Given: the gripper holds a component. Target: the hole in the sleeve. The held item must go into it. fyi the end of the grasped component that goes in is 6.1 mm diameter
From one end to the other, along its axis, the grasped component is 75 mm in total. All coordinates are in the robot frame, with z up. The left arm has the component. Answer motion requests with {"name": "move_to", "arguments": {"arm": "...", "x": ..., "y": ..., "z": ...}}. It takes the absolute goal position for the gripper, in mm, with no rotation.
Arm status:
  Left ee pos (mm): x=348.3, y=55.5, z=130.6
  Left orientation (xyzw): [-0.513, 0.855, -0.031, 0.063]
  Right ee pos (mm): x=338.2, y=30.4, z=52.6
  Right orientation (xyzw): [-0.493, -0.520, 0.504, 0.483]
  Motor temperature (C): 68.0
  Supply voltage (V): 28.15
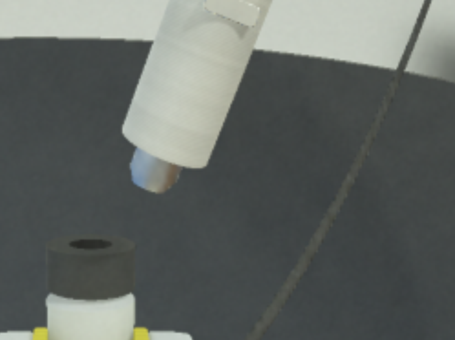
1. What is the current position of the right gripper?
x=338.2, y=30.4, z=52.6
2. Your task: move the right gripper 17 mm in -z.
{"name": "move_to", "arguments": {"arm": "right", "x": 338.2, "y": 30.4, "z": 35.6}}
